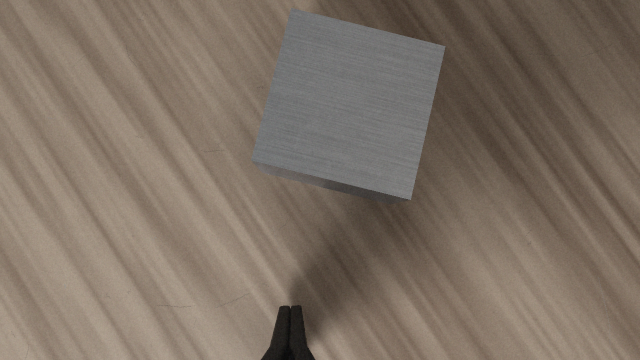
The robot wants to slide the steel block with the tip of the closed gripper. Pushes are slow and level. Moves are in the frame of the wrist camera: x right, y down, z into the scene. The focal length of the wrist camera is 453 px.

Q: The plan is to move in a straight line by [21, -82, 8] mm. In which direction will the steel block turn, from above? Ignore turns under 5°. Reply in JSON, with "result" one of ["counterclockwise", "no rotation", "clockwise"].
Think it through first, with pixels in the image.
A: The push goes from [291, 332] to [343, 121].
In the image, it goes mostly up.
The center of mass is at [345, 115]. Projected to the push's height, it's at [342, 123].
The push's line passes through the center of mass.
Pushing up, through the center of mass, slides it with almost no turn.
Answer: {"result": "no rotation"}
